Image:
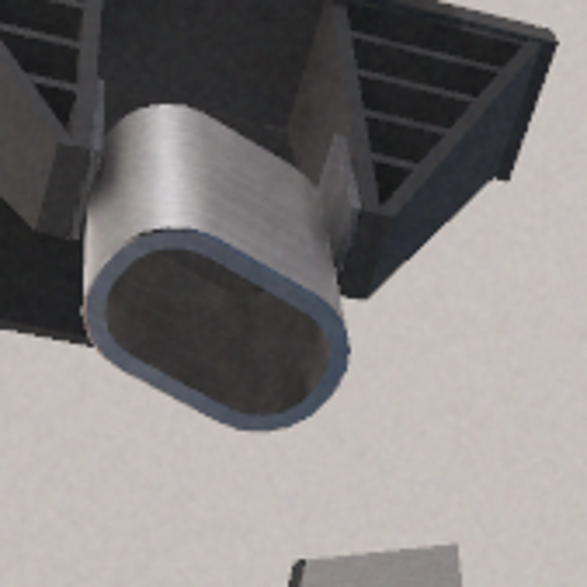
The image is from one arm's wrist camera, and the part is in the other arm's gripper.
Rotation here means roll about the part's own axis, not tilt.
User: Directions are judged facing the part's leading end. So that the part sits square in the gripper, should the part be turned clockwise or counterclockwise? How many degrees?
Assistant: Counterclockwise, 19 degrees
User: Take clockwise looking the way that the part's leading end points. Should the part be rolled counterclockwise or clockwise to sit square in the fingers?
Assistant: Clockwise
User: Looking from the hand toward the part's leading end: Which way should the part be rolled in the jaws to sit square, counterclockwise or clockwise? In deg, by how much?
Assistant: Clockwise, 19 degrees
